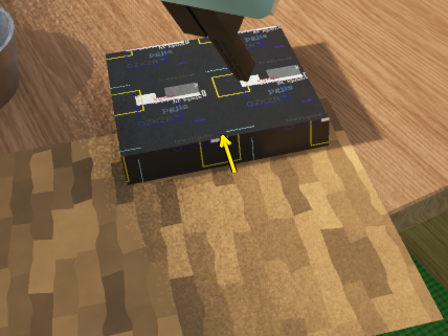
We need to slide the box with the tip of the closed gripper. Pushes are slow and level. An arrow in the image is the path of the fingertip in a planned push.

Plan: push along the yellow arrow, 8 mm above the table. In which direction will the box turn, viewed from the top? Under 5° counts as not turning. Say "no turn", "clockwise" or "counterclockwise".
no turn
